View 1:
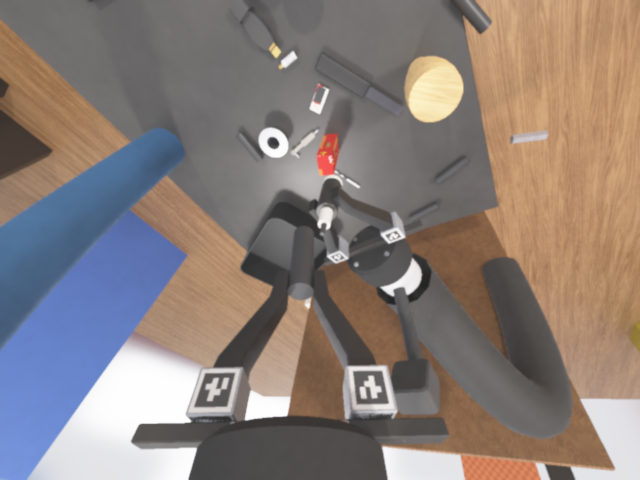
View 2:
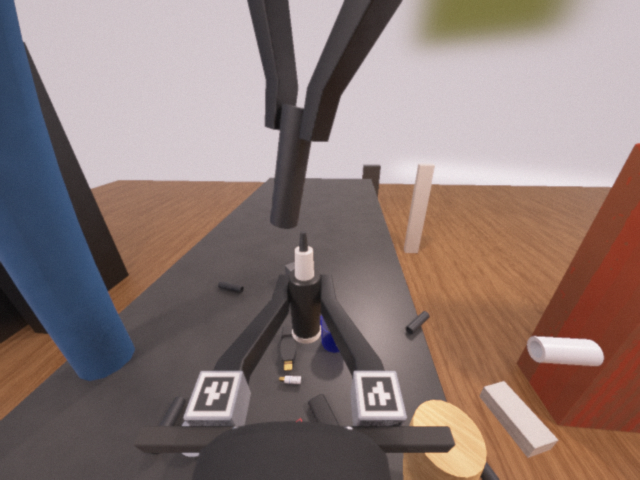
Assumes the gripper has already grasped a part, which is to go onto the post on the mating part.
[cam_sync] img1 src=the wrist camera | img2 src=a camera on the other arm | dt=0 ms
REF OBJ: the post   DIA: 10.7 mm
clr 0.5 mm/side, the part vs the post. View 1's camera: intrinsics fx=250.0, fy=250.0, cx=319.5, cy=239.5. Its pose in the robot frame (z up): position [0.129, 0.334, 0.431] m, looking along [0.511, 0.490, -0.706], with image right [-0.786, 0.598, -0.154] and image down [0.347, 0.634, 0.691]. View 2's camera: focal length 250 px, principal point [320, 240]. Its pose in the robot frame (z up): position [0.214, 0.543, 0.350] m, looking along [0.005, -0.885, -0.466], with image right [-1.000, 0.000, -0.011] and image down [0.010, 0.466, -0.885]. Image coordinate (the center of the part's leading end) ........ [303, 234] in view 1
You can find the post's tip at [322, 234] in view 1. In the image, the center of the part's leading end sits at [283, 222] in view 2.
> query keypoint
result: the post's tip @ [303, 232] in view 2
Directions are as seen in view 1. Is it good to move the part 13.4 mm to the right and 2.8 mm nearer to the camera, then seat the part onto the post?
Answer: Not yet. Tilt the part's back end 8.0° to the left and 7.8° further from the camera, pivoting on its leading end. Then make that move, and guide it straight on.
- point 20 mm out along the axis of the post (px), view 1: [318, 253]
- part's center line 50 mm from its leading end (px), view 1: [301, 283]
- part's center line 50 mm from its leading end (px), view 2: [297, 123]
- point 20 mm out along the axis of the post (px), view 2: [301, 194]
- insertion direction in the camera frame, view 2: [0.00, 0.89, 0.46]
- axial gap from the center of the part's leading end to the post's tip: 1.8 mm
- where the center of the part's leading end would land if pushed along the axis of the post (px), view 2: [284, 225]
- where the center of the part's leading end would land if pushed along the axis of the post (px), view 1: [304, 232]
